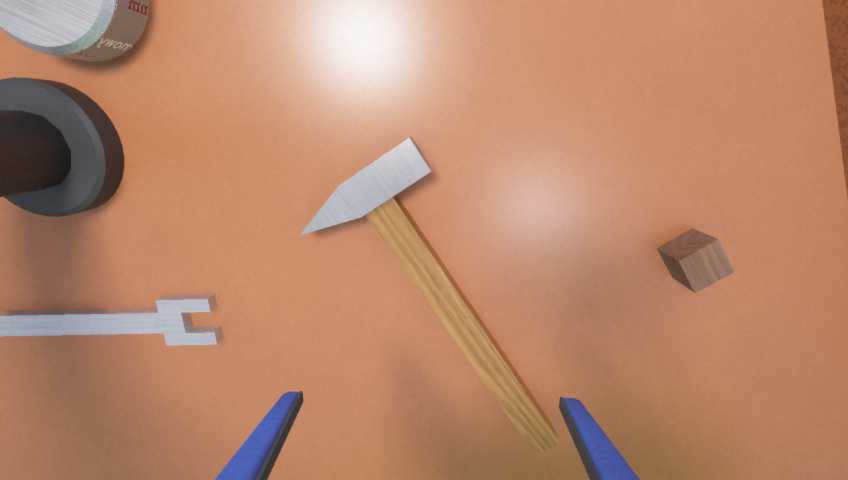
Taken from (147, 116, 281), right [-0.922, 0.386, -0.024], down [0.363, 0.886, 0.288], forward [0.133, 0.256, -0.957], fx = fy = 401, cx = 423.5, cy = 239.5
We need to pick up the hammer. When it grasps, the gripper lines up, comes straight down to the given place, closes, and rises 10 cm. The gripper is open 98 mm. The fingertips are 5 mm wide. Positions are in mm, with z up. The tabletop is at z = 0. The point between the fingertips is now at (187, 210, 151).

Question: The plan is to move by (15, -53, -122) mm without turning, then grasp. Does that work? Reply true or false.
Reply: false

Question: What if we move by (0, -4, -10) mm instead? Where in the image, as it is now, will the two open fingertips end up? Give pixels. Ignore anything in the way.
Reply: (306, 372) and (548, 377)

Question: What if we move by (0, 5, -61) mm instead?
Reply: (343, 327) and (527, 330)

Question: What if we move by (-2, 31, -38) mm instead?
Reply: (359, 394) and (559, 399)

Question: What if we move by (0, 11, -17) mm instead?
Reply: (327, 390) and (554, 395)
